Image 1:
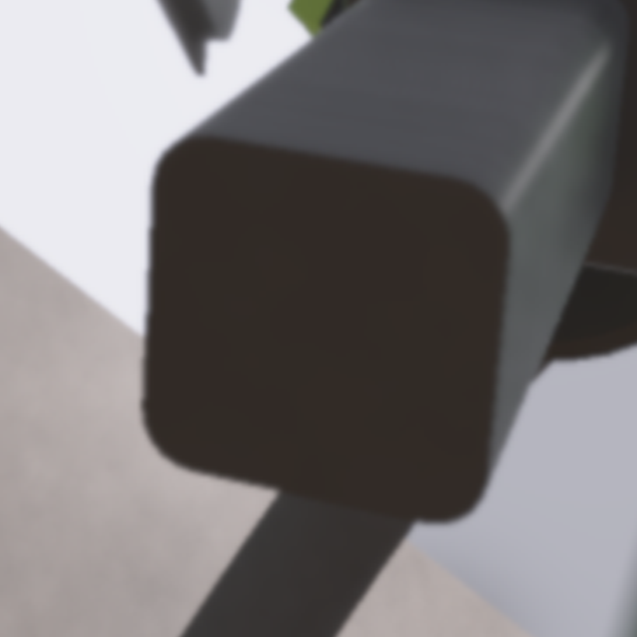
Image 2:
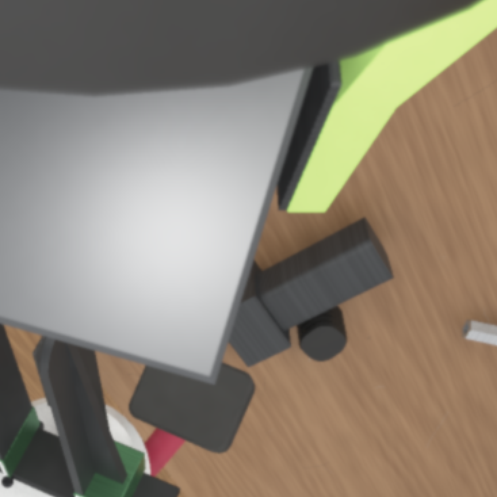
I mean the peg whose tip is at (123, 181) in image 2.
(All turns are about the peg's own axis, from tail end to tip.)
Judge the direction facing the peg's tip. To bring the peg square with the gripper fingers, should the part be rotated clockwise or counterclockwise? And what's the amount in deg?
clockwise, 15°
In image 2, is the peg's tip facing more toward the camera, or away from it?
away
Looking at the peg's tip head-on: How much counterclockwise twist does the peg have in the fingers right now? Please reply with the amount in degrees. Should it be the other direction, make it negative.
15
